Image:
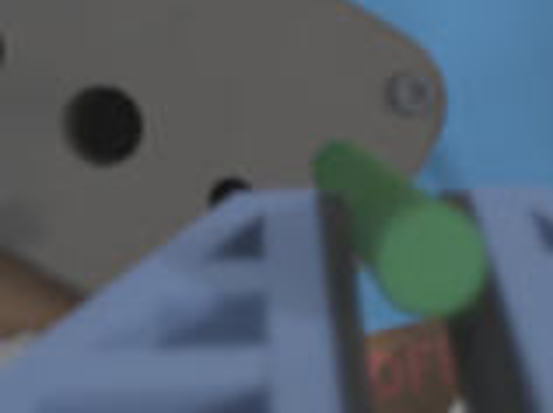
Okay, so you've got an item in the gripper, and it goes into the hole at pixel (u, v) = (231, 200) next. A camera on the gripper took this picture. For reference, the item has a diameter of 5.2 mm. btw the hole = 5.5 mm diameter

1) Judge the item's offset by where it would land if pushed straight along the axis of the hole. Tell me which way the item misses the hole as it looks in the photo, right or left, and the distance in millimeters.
Right, 9 millimeters

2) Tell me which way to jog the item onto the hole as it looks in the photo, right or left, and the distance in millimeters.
Left, 9 millimeters

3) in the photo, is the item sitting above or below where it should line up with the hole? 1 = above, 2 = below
1
